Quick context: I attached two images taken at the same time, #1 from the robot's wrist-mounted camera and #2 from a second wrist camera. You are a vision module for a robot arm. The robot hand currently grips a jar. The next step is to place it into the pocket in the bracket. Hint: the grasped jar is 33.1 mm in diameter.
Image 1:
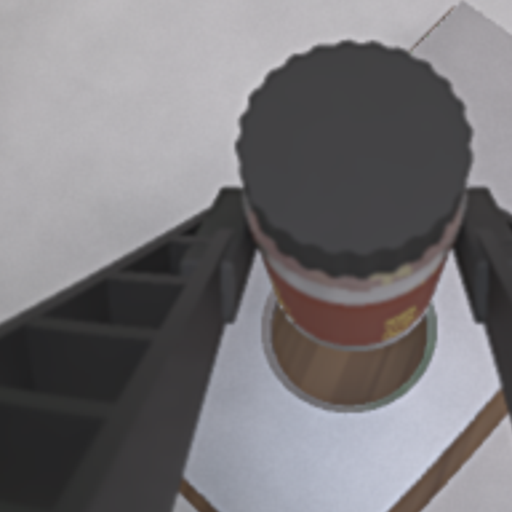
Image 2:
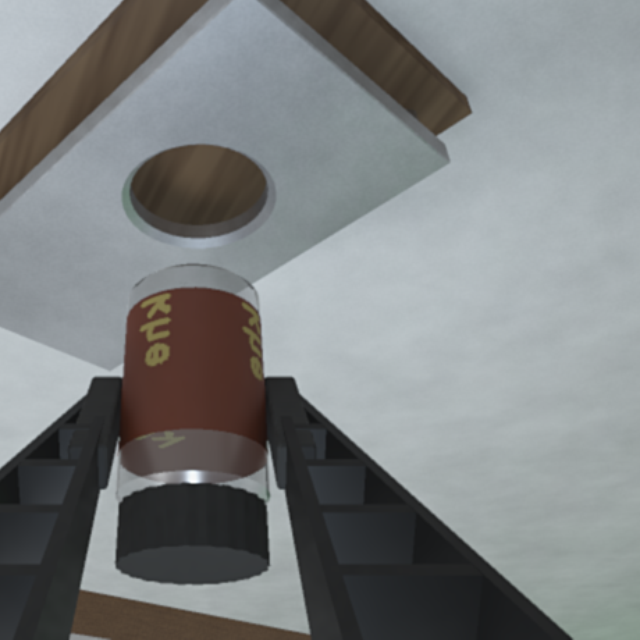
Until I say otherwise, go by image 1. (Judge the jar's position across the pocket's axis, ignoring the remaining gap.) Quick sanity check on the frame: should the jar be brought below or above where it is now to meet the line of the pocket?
Below

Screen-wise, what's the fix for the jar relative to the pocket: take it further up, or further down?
Take it further down on the screen.

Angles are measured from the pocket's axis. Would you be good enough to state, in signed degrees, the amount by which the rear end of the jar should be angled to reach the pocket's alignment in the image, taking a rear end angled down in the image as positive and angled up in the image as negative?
+2°

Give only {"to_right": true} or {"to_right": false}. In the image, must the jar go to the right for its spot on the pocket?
{"to_right": false}

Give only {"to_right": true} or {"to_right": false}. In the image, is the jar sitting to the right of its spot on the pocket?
{"to_right": true}

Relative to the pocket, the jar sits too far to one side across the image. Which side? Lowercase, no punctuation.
right
